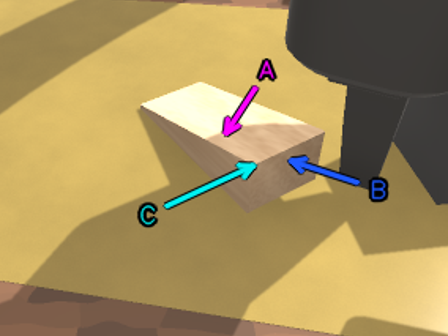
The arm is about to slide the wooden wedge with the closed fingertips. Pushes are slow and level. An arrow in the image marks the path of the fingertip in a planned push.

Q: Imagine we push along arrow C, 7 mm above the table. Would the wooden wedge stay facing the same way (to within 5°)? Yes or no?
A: No
